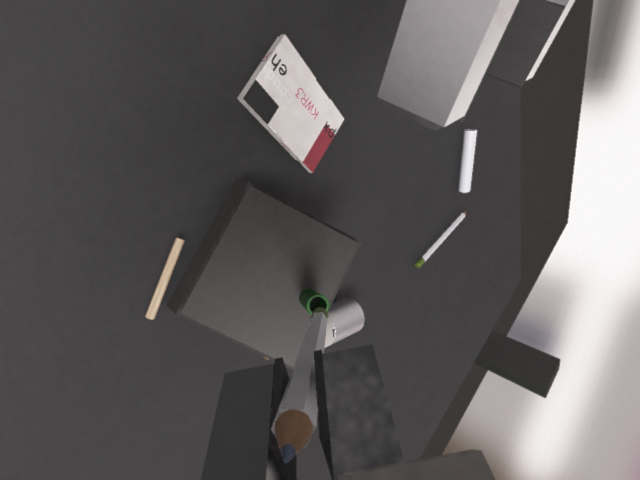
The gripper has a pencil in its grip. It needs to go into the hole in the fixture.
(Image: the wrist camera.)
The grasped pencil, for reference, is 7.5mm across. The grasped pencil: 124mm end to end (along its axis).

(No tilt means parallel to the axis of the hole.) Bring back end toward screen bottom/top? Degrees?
Toward screen top, 2°

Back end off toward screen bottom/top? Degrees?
Toward screen bottom, 2°

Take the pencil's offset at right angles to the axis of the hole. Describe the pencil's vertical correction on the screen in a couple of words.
Move it up

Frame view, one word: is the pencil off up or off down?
down

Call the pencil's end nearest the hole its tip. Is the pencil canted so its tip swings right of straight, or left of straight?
Right

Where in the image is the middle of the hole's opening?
(318, 305)

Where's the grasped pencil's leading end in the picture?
(320, 315)

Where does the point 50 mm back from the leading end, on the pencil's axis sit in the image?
(314, 339)

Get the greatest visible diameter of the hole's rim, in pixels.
18 px

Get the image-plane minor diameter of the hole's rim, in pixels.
17 px

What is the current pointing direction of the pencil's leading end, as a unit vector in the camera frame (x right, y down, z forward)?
[0.04, 0.04, 1.00]

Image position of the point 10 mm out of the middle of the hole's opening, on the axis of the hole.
(321, 308)

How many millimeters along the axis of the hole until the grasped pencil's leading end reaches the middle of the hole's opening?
Hard to tell from nearly end-on: about 0 to 20 mm. A look from the side would help.

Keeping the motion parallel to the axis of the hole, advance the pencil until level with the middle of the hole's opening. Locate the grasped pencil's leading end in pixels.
(315, 311)

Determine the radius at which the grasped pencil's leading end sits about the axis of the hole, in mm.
3 mm
